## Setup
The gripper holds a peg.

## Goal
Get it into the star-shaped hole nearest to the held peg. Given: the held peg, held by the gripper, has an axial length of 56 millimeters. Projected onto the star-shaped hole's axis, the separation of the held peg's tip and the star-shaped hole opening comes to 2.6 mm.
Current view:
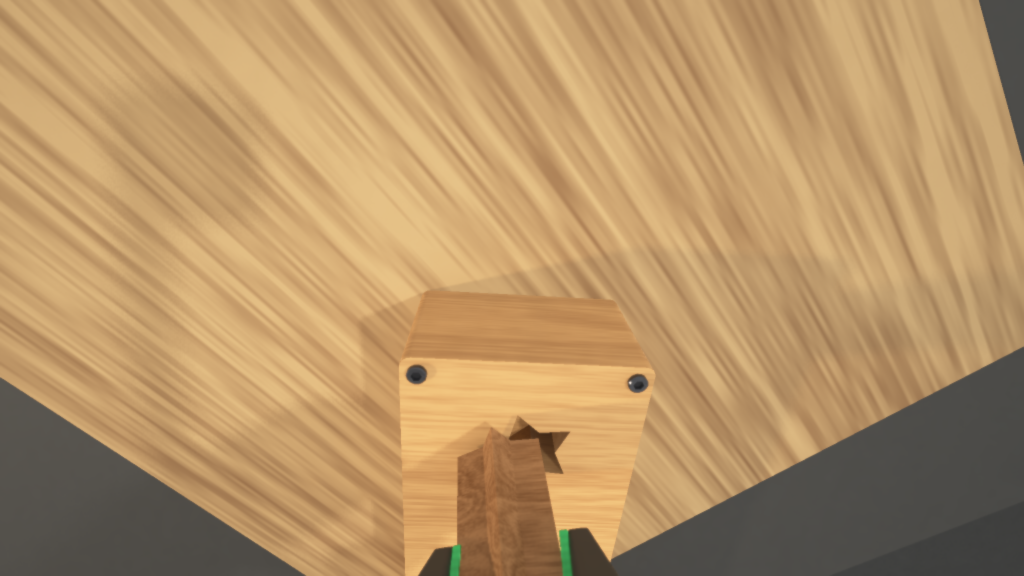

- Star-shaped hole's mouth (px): (528, 452)
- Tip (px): (500, 456)
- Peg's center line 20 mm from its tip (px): (506, 510)
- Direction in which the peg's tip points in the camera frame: [-0.10, -0.48, 0.87]
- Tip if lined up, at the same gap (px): (529, 457)
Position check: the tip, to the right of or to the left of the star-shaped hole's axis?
Left
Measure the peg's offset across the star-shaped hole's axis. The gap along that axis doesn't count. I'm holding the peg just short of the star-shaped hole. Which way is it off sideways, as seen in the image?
Left.
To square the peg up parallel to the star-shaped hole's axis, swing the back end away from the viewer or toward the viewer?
Toward
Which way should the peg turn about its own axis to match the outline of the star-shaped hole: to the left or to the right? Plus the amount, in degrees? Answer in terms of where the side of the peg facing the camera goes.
1° left
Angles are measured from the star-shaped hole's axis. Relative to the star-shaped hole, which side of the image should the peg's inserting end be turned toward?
Right
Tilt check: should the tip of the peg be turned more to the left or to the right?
right
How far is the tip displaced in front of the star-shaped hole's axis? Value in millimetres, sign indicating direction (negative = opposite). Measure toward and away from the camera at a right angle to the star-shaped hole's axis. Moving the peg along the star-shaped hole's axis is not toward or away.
1.2
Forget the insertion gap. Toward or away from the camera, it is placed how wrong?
Too much toward the camera
